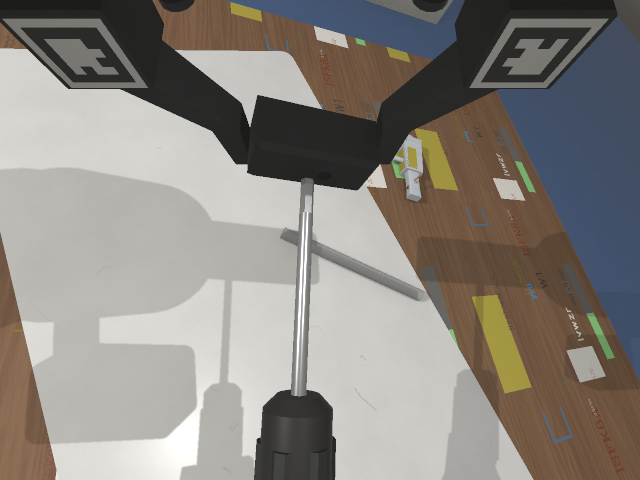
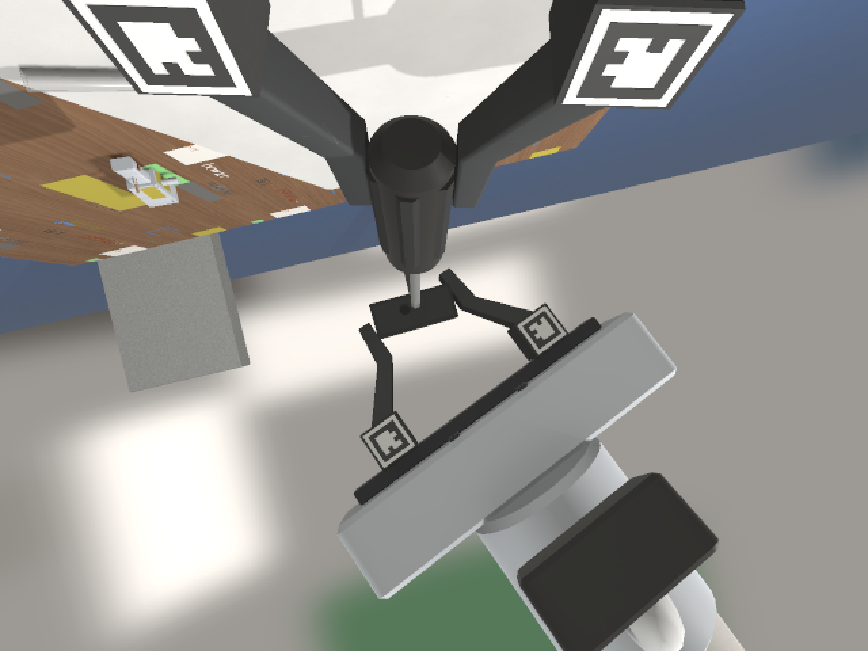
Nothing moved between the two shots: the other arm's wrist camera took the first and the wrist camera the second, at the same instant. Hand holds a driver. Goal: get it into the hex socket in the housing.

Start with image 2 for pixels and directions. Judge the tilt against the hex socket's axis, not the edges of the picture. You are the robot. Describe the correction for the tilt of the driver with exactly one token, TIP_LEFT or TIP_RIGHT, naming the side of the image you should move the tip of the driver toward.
TIP_LEFT

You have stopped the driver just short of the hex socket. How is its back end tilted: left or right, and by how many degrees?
Left, 2°

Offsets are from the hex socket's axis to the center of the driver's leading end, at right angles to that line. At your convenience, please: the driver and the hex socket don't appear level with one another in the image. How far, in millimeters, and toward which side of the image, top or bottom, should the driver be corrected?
Toward the bottom, 1.9 mm

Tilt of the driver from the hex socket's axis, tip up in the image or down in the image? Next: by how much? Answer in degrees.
11° down

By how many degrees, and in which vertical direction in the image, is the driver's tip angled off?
11° down

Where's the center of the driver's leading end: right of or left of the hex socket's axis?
Right

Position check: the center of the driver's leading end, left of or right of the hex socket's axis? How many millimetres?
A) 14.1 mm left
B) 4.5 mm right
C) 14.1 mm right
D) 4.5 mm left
B
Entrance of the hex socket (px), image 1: (324,176)
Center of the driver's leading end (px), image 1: (307,179)
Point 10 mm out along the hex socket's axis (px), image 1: (326,207)
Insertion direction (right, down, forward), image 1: [-0.04, -0.92, 0.39]
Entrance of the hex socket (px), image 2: (404,309)
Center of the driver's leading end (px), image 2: (415,304)
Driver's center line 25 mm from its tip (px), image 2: (415,284)
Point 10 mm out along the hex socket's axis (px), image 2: (405,307)
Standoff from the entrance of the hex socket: 1.4 mm
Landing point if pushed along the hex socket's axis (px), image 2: (415,304)
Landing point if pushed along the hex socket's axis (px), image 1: (307,175)

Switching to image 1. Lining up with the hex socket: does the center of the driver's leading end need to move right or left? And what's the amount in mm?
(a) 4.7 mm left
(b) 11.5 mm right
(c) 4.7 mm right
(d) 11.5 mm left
c

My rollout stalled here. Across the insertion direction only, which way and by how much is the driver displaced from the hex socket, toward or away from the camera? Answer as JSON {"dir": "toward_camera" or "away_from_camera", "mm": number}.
{"dir": "toward_camera", "mm": 1.1}

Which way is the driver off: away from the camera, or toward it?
toward
